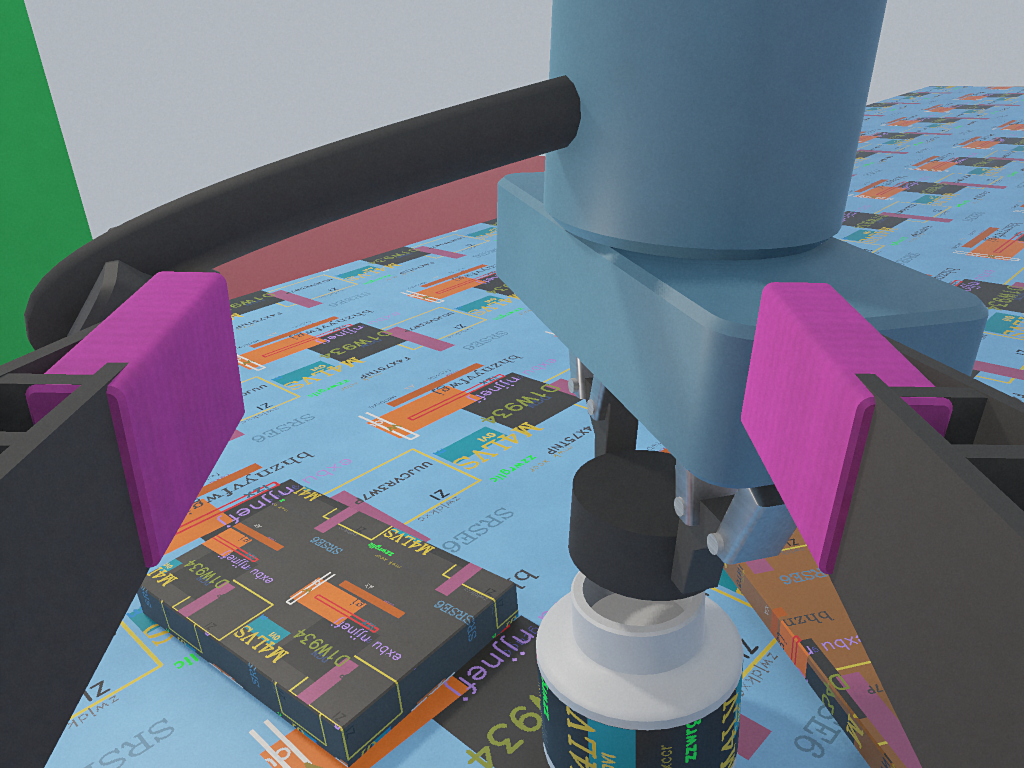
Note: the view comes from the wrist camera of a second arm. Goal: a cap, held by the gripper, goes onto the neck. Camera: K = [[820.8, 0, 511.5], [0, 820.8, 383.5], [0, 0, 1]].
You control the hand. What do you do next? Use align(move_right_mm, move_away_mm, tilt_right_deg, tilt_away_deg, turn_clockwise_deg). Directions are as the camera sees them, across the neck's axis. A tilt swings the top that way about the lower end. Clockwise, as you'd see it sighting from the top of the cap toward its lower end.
align(-2.2, -3.4, -6, 0, 0)
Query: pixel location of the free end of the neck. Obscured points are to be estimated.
(637, 588)
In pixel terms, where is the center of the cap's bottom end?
(644, 550)
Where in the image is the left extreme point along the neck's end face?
(573, 586)
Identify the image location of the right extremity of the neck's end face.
(702, 590)
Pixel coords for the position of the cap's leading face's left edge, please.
(568, 542)
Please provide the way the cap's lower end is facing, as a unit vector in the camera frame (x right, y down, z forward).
[-0.03, 0.91, 0.42]
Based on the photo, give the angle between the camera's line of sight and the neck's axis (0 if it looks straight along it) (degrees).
51 degrees
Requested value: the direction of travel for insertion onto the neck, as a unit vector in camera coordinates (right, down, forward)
[0.07, 0.91, 0.41]
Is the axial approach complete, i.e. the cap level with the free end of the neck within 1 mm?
No
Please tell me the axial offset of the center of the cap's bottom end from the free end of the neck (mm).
10.4 mm
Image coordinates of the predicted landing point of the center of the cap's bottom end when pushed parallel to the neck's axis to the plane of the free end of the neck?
(645, 581)
